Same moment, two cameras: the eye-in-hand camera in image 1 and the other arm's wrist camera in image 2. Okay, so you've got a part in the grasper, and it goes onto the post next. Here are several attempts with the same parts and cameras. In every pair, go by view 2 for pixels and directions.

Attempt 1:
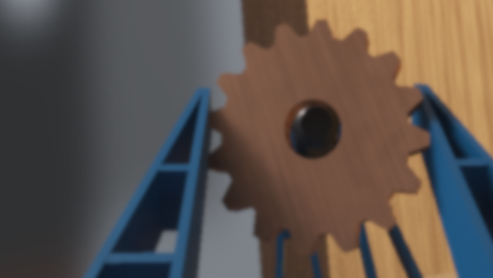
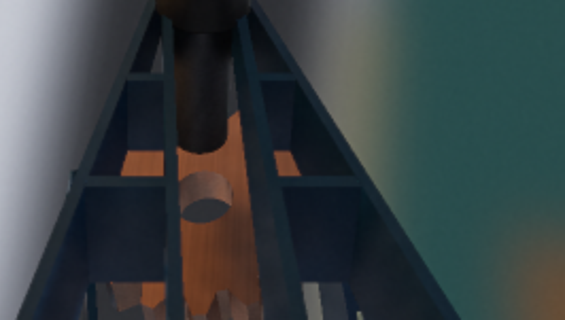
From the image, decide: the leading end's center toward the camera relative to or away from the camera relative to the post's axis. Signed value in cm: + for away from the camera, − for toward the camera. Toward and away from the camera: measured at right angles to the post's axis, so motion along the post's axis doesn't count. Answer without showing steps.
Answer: -0.41

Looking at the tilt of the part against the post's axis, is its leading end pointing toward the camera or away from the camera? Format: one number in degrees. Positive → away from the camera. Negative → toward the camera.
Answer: -2.5

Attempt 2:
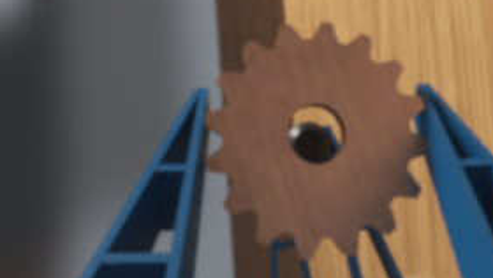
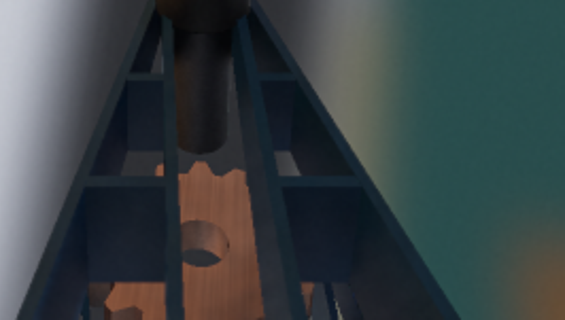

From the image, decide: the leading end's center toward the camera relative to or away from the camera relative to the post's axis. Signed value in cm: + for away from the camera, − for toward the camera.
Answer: -0.16

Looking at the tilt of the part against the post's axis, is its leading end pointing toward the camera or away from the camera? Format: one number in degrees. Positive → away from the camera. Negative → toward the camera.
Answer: +5.2
